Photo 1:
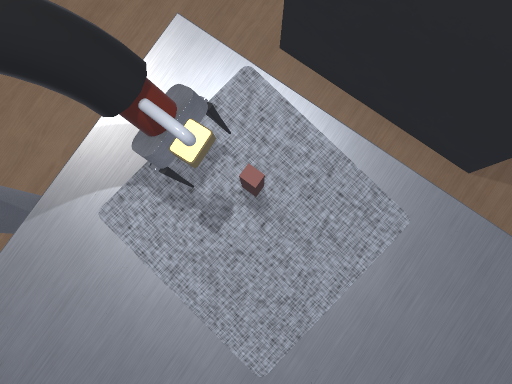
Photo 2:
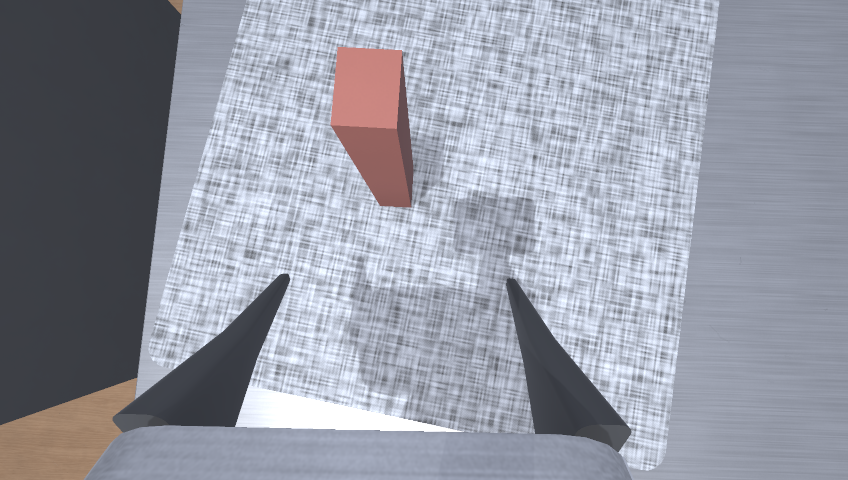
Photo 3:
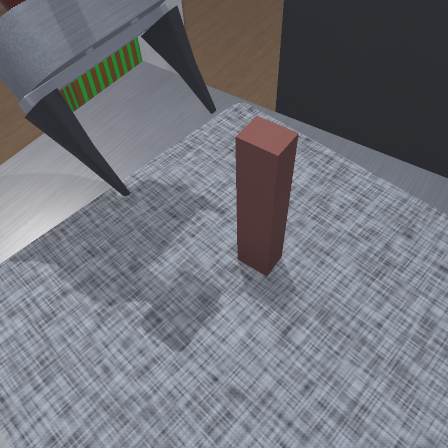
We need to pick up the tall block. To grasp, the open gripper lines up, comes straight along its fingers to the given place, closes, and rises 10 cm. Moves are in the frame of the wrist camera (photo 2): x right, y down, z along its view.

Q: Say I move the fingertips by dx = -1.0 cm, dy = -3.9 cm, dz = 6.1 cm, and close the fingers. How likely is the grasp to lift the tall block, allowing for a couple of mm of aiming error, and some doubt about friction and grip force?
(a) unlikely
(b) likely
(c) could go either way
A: c

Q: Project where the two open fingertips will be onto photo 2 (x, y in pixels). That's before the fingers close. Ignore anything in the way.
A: [315, 195] and [463, 198]

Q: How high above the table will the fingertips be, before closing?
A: 2.9 cm
